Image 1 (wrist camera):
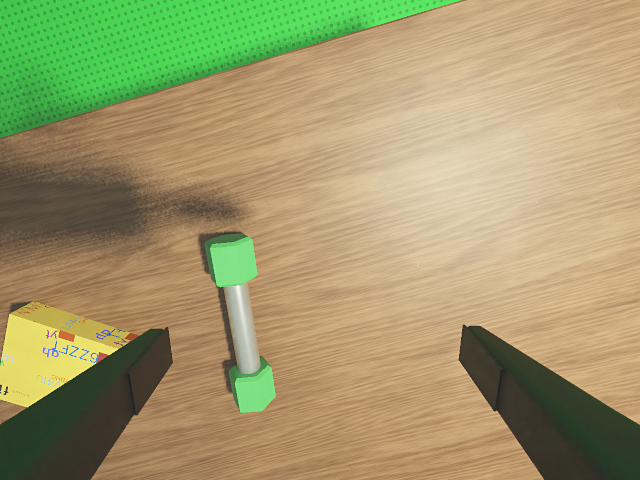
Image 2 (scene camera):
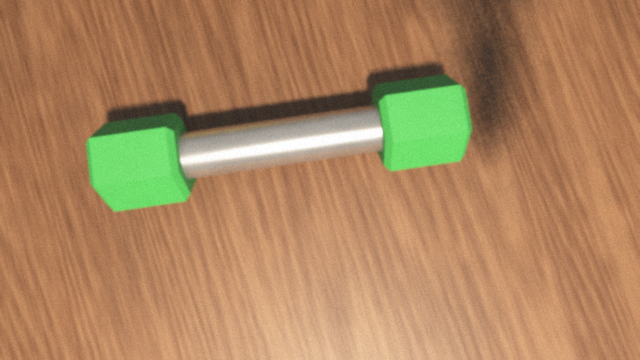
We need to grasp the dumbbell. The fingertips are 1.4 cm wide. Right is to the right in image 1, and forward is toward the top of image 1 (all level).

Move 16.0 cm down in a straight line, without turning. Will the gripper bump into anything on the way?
No
